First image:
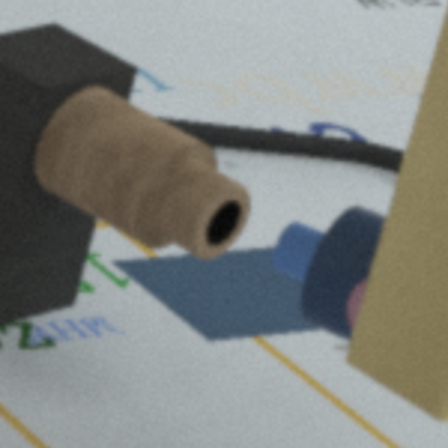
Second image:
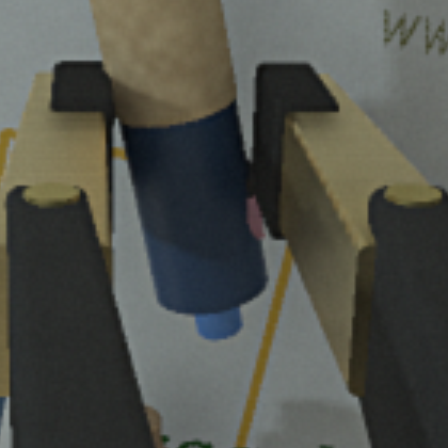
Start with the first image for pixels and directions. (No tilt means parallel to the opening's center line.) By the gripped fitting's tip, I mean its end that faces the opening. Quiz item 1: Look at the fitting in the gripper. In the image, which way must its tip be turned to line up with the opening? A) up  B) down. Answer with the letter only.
A
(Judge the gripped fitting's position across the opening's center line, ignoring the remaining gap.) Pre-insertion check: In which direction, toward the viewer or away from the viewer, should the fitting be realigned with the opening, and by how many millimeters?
Away from the viewer, 14.7 mm
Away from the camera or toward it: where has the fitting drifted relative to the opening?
Toward it
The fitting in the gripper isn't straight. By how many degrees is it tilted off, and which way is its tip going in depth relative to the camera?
8°, tip toward the camera
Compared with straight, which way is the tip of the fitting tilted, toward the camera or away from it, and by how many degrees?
Toward the camera, 8°
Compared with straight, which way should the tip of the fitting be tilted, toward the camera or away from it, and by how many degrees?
Away from the camera, 8°
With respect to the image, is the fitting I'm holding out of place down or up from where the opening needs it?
up
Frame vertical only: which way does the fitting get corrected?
Toward the bottom
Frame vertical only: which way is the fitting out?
Toward the top
